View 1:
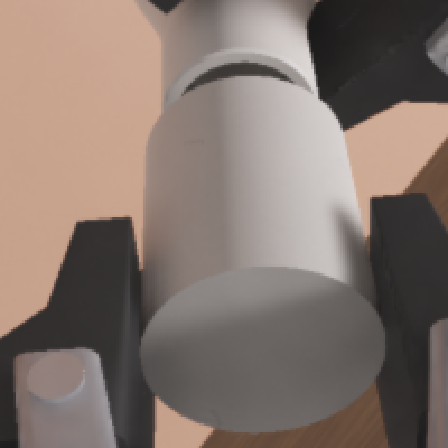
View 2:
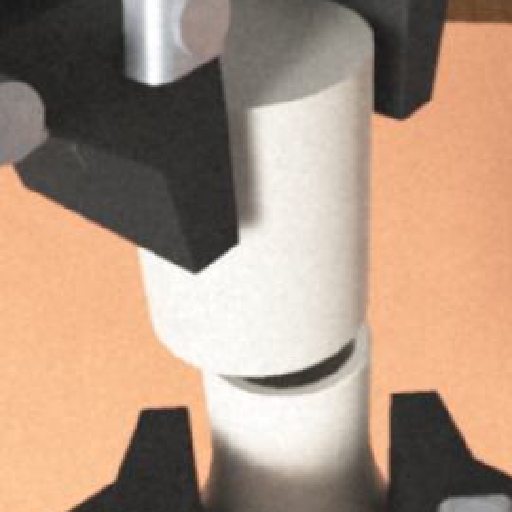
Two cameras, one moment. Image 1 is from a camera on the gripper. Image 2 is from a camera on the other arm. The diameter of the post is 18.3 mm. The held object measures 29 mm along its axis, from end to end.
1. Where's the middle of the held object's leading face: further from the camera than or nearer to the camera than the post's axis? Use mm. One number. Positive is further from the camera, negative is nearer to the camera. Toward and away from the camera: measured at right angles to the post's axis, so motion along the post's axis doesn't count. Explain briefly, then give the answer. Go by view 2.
View 2: leading end at [259, 301], post at [284, 337]
View 1: leading end at [245, 156], post at [241, 115]
Let g be the gap along the axis, d the offset away from view 2's camera, and s the offset to the right in view 2
s ≈ -2.5 mm
In view 2 it looks 3.9 mm out along the axis: 0.73 g + 0.68 d + 0.01 s = 3.9
In view 1 it looks 0.0 mm across the axis (right is positive): -0.75 d - 0.67 s = 0.0
Solving: g = 3.3 mm, d = 2.2 mm
=> 2.2

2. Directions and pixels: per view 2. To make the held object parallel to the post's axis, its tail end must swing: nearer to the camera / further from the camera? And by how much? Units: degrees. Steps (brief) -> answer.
Leading end at [259, 301]
20 mm back along its center line: [245, 136]
If it were straight, that would be at [246, 136]
The difference has a component of 0.5 px further from the camera
At about 5.63 px/mm, that's 0.5 / 5.63 = 0.1 mm
Its tail end leans asin(0.1 / 20) = 0° that way
=> 0°
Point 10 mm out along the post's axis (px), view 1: [246, 171]
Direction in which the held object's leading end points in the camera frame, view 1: [-0.04, -0.57, 0.82]
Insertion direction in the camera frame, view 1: [-0.04, -0.57, 0.82]
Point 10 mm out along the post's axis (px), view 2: [280, 263]
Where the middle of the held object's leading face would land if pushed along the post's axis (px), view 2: [261, 325]
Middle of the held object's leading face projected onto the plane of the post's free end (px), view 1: [243, 137]
